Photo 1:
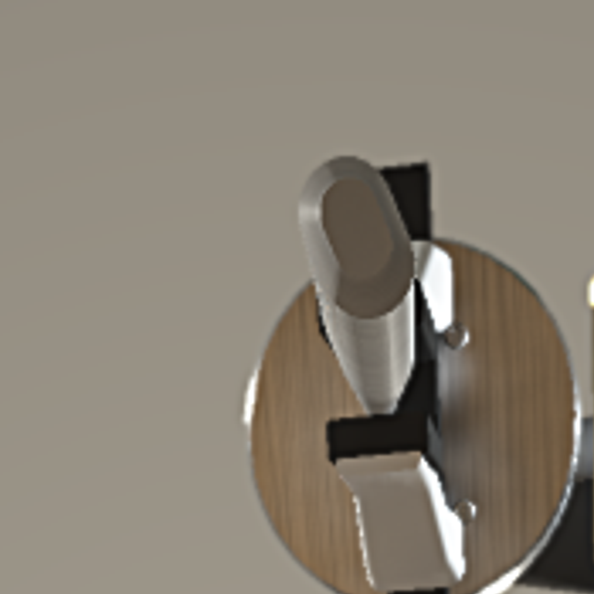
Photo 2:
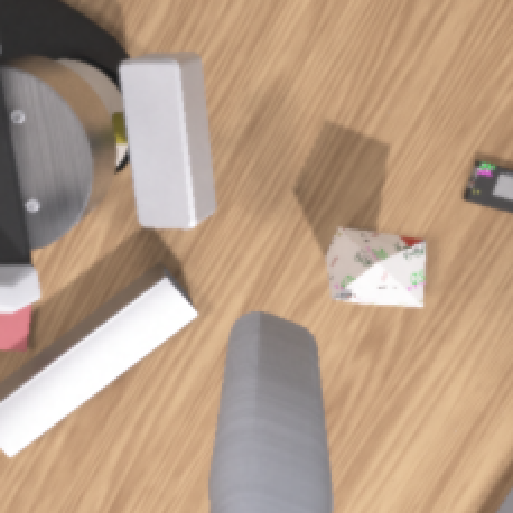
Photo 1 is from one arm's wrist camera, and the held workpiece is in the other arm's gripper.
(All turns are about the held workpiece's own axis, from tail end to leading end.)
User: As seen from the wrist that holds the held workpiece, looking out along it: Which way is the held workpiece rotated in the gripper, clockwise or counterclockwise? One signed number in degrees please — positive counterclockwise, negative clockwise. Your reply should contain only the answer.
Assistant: -22

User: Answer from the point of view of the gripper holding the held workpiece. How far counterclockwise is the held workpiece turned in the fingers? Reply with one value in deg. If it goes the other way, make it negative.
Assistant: -22
